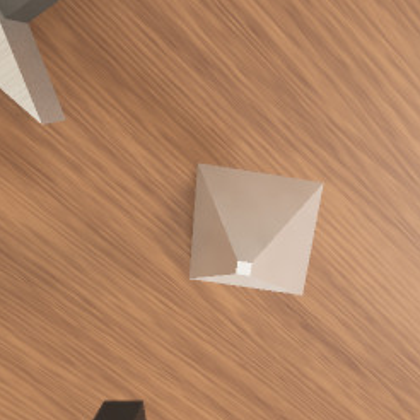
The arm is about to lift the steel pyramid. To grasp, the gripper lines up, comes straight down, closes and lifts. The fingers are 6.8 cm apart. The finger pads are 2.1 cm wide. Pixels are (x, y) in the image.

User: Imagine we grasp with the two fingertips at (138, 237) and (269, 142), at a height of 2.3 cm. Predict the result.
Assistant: The fingers miss it, and close on air.
